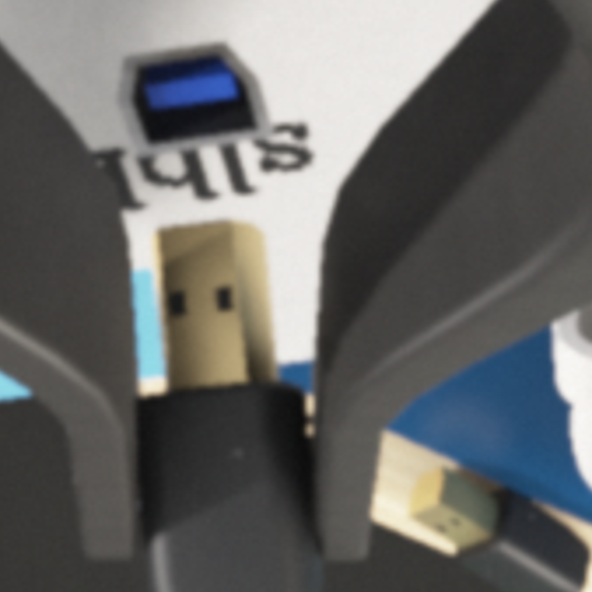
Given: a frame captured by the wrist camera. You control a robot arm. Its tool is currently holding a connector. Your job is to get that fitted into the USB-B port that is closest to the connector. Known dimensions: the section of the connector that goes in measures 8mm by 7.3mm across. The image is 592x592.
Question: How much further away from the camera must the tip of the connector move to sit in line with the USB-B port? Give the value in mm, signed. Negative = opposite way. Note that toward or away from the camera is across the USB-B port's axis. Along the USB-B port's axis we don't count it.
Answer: -5.1
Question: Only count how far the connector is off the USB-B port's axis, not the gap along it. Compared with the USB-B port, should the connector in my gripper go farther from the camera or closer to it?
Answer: It should go closer to the camera.
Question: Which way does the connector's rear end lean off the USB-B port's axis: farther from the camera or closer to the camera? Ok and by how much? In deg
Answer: Farther, 32°
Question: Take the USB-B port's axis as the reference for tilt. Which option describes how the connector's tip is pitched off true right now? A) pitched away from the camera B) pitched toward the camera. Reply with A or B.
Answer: B
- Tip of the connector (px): [204, 229]
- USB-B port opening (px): [190, 99]
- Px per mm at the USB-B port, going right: 13.6
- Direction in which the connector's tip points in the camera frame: [-0.09, -0.99, -0.08]
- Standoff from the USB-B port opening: 7.9 mm
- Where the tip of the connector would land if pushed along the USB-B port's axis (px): [204, 149]
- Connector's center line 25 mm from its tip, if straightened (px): [202, 514]
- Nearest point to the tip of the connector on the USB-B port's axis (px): [189, 180]
